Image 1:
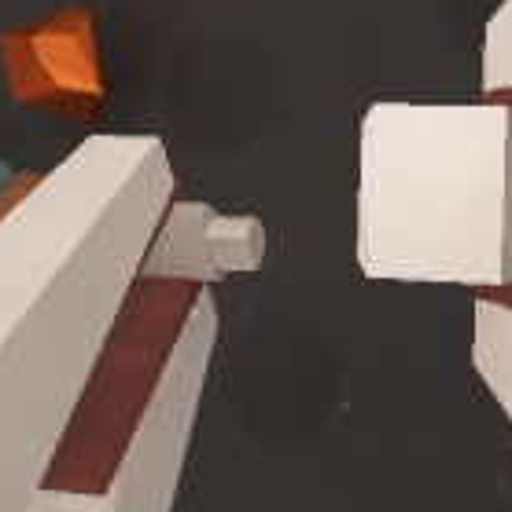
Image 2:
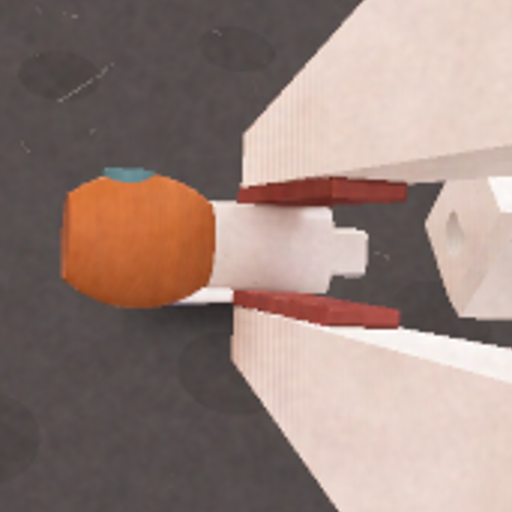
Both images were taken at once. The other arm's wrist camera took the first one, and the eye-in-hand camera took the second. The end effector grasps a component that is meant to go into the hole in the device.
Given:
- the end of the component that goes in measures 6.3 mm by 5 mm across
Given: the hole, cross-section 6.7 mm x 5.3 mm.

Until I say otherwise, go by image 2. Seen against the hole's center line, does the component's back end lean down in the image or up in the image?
Up

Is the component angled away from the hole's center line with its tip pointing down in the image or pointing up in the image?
Down

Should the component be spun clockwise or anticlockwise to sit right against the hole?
anticlockwise

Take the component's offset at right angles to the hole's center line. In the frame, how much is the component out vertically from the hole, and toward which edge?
3.1 mm, toward the bottom edge

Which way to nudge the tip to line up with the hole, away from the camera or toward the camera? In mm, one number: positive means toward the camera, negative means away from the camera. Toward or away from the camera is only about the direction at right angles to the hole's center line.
-5.9

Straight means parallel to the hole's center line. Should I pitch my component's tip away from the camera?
No.
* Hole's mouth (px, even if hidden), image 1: [395, 197]
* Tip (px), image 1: [255, 244]
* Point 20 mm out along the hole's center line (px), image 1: [236, 191]
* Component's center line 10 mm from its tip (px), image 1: [176, 241]
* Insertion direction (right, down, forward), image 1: [0.94, 0.04, -0.34]
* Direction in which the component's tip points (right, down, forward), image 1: [0.96, 0.04, -0.29]
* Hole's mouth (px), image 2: [455, 233]
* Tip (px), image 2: [361, 253]
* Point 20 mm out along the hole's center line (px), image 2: [320, 230]
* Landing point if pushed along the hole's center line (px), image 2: [473, 256]
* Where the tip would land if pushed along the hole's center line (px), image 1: [386, 251]

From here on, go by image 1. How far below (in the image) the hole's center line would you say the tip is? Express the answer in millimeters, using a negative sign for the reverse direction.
+6.3

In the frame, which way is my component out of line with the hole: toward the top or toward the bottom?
bottom
